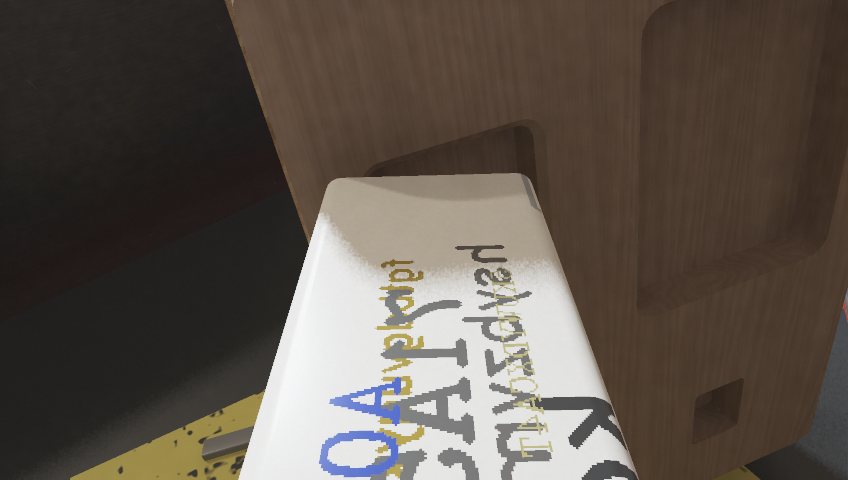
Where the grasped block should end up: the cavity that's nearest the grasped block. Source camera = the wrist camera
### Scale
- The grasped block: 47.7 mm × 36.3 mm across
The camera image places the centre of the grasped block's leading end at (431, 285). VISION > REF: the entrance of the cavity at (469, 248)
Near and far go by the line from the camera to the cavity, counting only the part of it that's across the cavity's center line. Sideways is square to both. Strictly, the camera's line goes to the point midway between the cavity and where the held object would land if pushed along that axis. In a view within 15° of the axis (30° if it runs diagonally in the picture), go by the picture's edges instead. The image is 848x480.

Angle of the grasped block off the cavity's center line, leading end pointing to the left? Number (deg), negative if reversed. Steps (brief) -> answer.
Leading end at (431, 285)
30 mm back along its center line: (434, 405)
If it were straight, that would be at (493, 389)
The difference has a component of 57.4 px to the left
At about 6.59 px/mm, that's 57.4 / 6.59 = 8.7 mm
Its rear end leans asin(8.7 / 30) = 17° that way, so its leading end points to the right
So: -17

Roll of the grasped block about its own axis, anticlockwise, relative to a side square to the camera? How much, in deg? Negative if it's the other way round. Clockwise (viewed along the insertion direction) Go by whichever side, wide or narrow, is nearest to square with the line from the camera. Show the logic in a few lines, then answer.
Across its leading end, its midline runs from (338, 288) to (524, 283)
Square to the camera, that would run from (338, 288) to (524, 283)
So it's rolled about 0°
So: 0

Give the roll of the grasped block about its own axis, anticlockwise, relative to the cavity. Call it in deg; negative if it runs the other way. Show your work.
Across its leading end, its midline runs from (338, 288) to (524, 283)
Matched to the cavity, that would run from (341, 299) to (524, 271)
So it's rolled about 9° clockwise
So: -9

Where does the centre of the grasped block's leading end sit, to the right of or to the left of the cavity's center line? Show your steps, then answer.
Leading end at (431, 285), cavity at (469, 248)
Gap along the axis ≈ 14.3 mm
Pushed straight in, it lands at (410, 251)
Its miss has a component of 49.8 px to the left
Scale that way ≈ 4.54 px/mm
Offset = 49.8 / 4.54 = 11.0 mm
So: Left

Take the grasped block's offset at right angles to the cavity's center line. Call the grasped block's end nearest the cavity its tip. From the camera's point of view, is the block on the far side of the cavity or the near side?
The near side

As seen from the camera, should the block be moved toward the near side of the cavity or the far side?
far
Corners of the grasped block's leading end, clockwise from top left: (323, 178), (533, 172), (517, 371), (350, 375)
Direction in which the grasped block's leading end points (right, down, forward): [0.00, -0.54, 0.84]
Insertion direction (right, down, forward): [-0.30, -0.46, 0.84]
